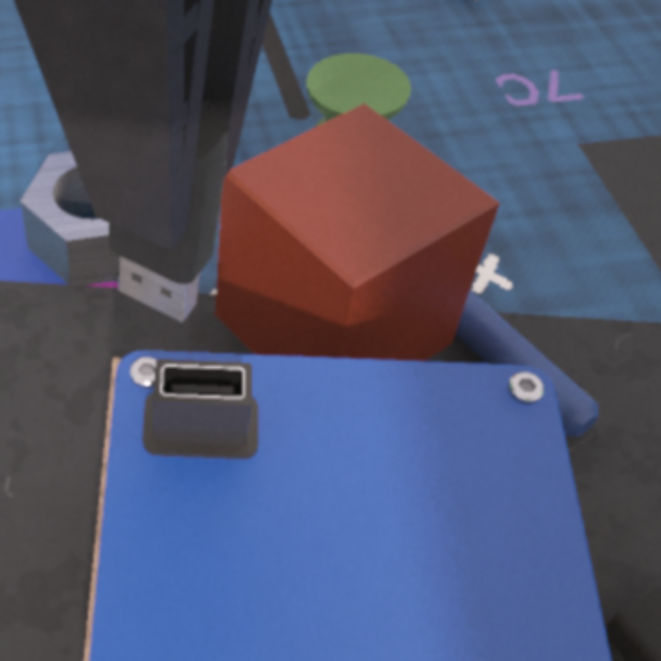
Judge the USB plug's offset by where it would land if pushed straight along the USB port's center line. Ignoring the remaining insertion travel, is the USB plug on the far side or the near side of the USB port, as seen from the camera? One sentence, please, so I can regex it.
It is on the far side.

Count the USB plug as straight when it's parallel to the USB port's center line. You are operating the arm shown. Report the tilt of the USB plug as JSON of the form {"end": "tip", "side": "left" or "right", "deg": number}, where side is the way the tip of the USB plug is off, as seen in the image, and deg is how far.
{"end": "tip", "side": "left", "deg": 3.3}

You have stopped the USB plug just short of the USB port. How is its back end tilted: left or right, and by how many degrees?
Right, 3.3°

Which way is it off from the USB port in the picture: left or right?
Left

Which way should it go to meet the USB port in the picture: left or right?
Right

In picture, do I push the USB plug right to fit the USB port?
Yes

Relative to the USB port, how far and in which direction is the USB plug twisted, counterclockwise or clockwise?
It's twisted 27.2° clockwise.

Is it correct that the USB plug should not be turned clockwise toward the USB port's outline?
Yes

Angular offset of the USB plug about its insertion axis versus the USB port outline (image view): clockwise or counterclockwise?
clockwise
